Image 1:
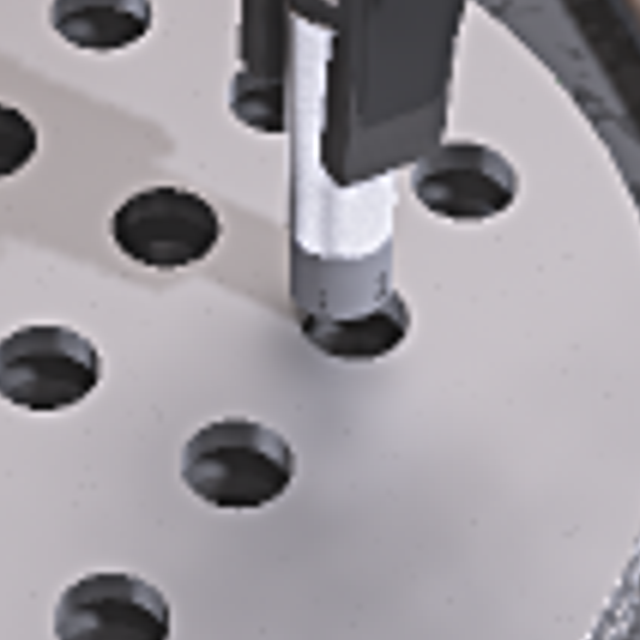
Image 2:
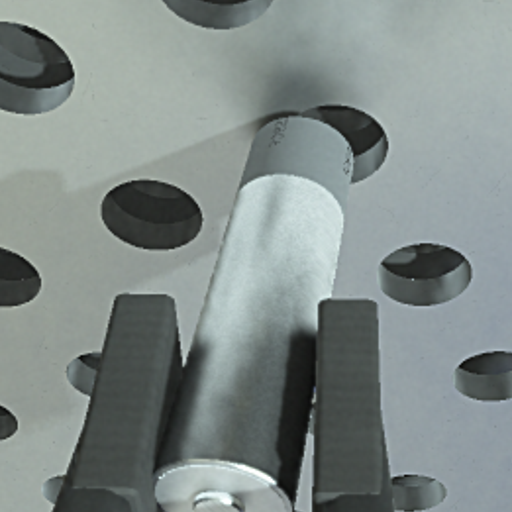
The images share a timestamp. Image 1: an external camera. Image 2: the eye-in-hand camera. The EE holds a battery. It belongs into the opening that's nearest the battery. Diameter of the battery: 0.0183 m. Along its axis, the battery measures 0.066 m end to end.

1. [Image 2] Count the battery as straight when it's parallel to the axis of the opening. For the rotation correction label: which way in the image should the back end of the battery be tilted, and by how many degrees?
Right, 7°

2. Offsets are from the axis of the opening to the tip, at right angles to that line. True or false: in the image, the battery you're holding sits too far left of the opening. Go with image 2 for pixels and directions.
True
